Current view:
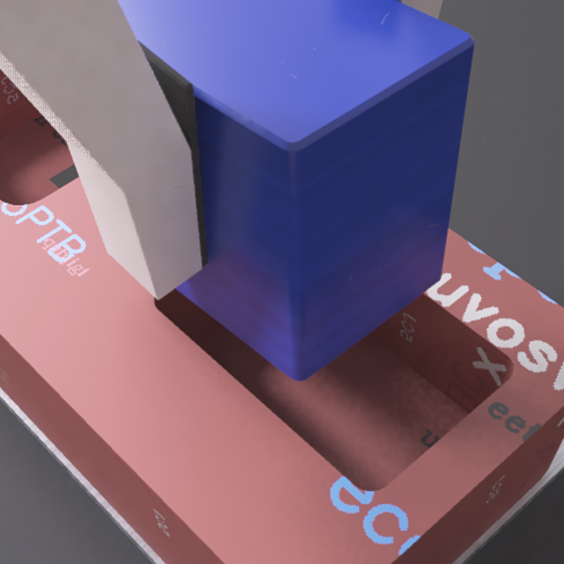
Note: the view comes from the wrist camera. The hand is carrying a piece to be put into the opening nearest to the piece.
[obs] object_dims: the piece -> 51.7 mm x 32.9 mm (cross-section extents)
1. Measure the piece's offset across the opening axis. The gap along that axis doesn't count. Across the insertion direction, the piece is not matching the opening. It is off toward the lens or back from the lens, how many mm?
Back from the lens, 9.4 mm.
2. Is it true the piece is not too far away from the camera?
No
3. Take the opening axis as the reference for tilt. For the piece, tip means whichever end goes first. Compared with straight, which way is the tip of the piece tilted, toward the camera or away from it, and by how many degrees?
Toward the camera, 6°
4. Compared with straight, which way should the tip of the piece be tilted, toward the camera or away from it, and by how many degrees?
Away from the camera, 6°
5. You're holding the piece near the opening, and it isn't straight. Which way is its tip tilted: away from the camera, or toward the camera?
toward
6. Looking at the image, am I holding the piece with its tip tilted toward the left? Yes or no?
No
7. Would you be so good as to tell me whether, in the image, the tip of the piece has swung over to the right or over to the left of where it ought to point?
It has swung 2° over to the right.
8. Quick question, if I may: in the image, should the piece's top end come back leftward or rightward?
It should come back 2° rightward.
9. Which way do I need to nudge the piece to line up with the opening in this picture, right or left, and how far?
Right, 11.2 mm
